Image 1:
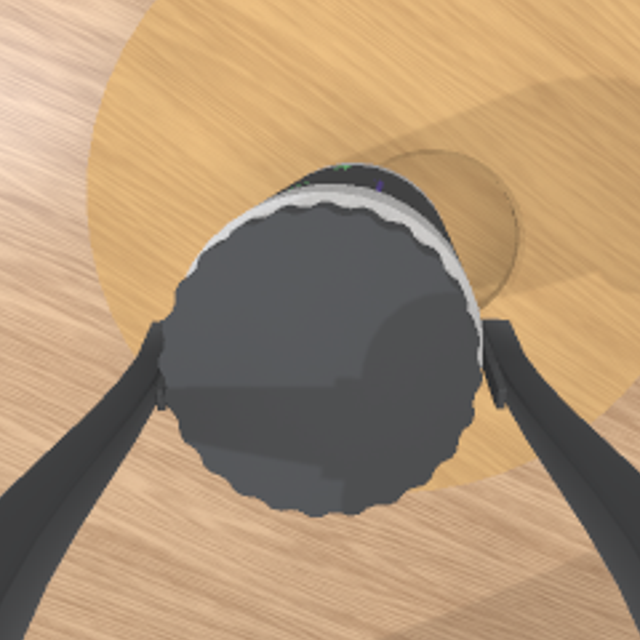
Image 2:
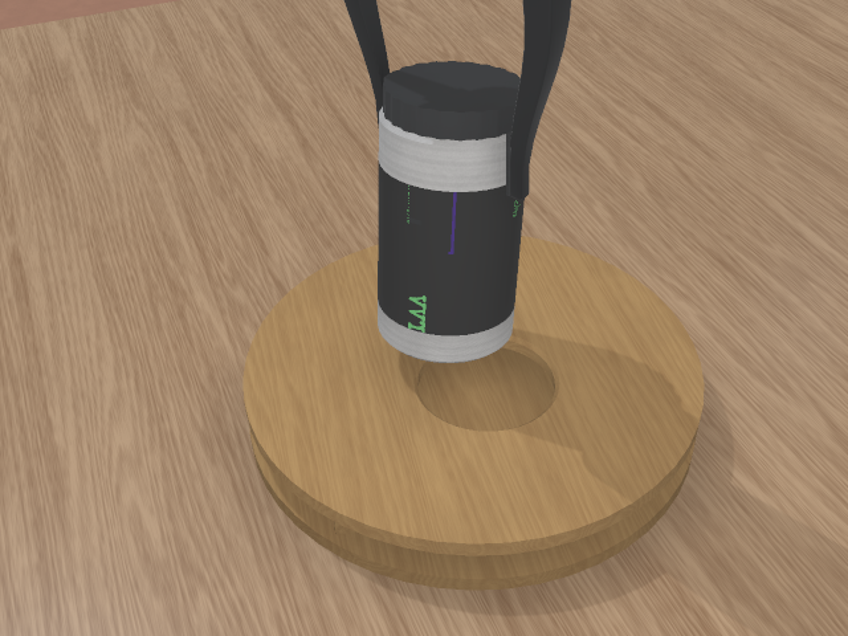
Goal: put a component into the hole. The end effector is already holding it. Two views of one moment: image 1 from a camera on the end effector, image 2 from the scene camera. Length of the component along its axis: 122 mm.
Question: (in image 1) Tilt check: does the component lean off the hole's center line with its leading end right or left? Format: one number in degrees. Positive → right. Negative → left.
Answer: 2
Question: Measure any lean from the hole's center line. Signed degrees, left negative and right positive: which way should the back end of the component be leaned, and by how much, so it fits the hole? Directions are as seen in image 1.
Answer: +2°
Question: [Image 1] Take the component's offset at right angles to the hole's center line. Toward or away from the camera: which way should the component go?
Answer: Away from the camera
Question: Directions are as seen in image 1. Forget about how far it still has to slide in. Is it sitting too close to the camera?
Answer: Yes
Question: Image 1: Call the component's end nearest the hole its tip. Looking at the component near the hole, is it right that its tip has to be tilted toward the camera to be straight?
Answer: Yes
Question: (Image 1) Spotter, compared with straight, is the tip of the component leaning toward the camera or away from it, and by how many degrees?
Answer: Away from the camera, 7°
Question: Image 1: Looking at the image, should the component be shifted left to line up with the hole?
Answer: No
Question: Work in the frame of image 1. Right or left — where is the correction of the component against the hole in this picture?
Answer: Right
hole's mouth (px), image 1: (427, 246)
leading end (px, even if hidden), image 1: (353, 258)
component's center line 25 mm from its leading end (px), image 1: (349, 272)
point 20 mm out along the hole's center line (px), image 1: (432, 262)
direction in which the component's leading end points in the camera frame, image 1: [0.10, -0.25, 0.96]
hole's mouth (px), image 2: (486, 378)
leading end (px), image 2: (445, 326)
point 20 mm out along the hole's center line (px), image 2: (487, 347)
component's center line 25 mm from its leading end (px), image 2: (447, 282)
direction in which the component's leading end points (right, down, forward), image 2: [-0.03, 0.84, 0.54]
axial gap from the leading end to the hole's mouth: 18 mm
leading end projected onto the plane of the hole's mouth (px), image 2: (445, 354)
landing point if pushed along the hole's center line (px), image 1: (354, 244)
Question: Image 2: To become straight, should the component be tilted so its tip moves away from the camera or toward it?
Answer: It should be tilted so its tip moves away from the camera.
